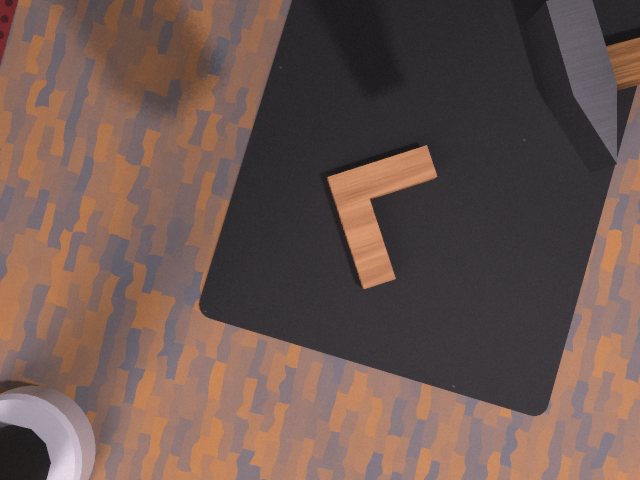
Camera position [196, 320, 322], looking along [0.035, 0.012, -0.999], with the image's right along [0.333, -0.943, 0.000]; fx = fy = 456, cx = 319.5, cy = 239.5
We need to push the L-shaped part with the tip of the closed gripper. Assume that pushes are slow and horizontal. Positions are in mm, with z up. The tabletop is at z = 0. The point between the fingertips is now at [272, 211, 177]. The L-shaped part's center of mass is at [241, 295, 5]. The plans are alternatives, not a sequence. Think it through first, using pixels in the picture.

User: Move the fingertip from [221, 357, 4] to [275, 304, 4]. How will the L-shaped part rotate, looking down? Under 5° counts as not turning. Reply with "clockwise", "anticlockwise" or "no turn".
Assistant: Center of mass: [374, 207]
Path: [281, 205] to [378, 157]
Looking along the push, its line passes 30 mm left of the center of mass.
Pushing on the left turns it clockwise.
Answer: clockwise

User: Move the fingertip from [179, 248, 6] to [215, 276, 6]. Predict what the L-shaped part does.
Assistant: Center of mass: [374, 207]
Path: [409, 314] to [388, 252]
The line of the push goes through the center of mass.
That leaves almost no lever to turn it.
Answer: It slides along with almost no turn.

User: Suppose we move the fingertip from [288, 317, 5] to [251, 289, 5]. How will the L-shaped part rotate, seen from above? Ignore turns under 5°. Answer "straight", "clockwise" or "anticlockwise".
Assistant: Center of mass: [374, 207]
Path: [367, 135] to [387, 196]
Looking along the push, its line passes 11 mm left of the center of mass.
Pushing on the left turns it clockwise.
Answer: clockwise
